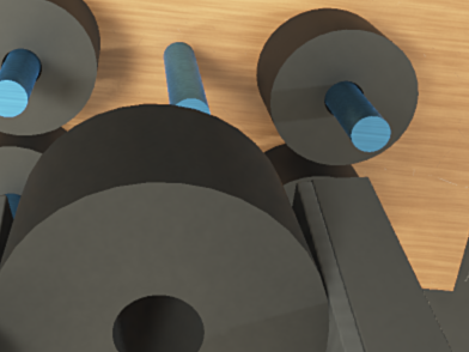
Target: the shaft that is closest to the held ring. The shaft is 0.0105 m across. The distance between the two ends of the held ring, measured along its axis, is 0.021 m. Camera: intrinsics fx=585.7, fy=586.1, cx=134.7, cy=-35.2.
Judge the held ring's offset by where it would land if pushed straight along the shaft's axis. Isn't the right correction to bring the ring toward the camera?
No

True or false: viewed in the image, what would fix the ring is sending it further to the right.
True

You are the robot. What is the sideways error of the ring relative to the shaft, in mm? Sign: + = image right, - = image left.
-10.6 mm

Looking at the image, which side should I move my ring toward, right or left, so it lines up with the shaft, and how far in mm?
Right, 10.6 mm
